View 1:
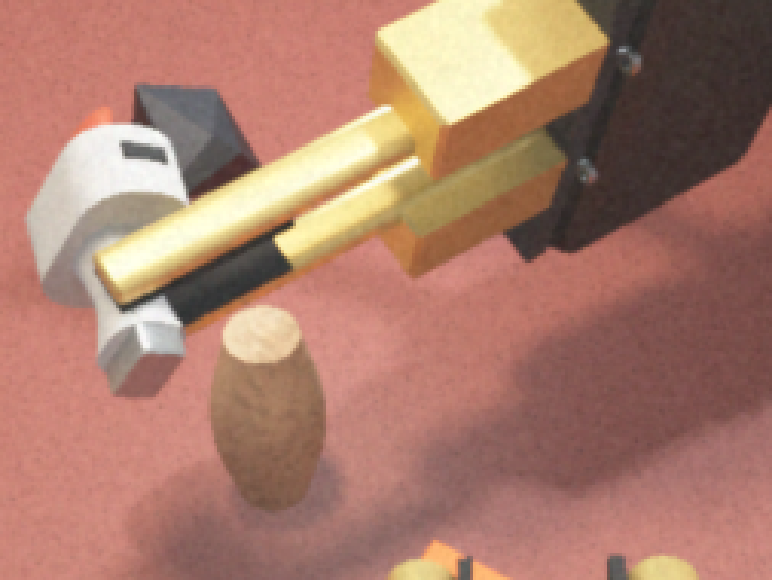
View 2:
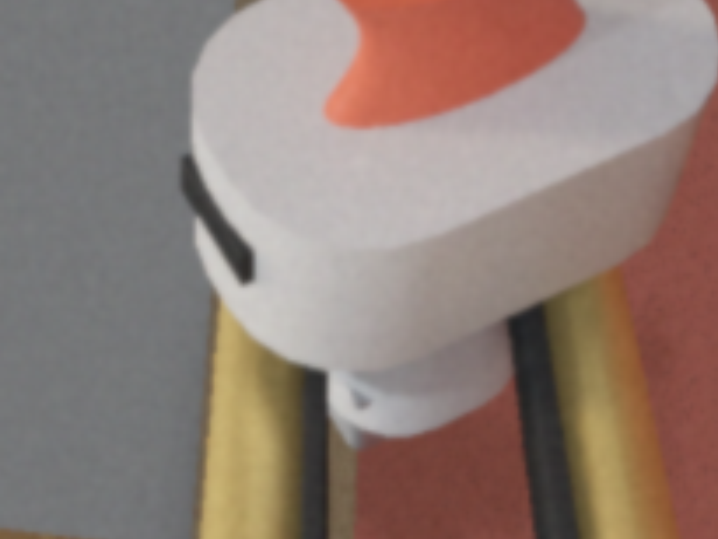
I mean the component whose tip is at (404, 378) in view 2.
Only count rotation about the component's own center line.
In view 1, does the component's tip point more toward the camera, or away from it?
toward

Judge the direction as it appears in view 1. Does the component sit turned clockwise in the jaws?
yes
